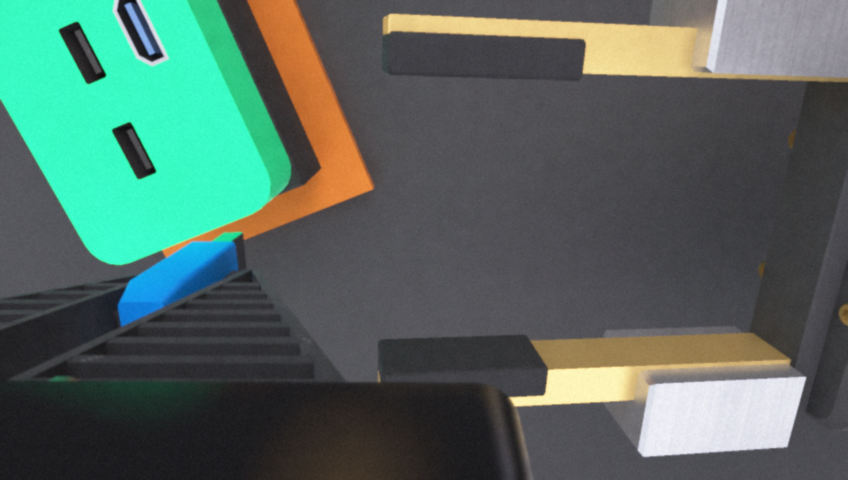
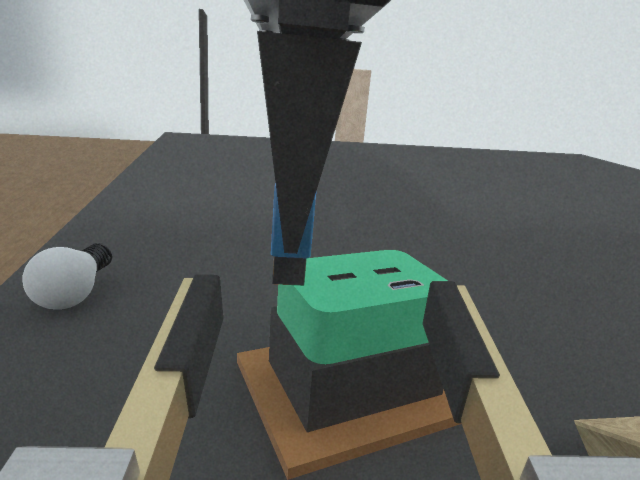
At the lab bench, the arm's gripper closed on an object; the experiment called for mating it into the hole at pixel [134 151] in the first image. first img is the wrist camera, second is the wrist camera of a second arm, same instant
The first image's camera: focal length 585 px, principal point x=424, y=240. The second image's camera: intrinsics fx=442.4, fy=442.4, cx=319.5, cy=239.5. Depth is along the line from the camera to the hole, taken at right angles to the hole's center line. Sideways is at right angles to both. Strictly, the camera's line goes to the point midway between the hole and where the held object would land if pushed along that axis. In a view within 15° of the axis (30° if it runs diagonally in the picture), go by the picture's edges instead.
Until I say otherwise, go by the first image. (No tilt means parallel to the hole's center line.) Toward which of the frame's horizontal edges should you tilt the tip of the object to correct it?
Toward the top edge
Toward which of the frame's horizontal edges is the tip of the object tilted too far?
Toward the bottom edge
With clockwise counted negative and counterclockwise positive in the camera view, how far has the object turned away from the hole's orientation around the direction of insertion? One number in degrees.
-21°
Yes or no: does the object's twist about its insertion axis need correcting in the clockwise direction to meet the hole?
No
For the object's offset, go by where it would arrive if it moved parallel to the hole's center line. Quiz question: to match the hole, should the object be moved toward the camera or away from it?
Away from it
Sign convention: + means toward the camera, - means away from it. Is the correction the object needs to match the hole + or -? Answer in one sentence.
The correction is -.
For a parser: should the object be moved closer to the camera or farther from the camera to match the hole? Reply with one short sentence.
It should be moved farther from the camera.
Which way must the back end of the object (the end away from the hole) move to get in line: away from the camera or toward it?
Toward it
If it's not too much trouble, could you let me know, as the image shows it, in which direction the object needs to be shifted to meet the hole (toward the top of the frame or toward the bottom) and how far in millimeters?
Toward the top of the frame, 31.8 mm
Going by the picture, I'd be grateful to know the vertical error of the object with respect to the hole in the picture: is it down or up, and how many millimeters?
Down, 31.8 mm
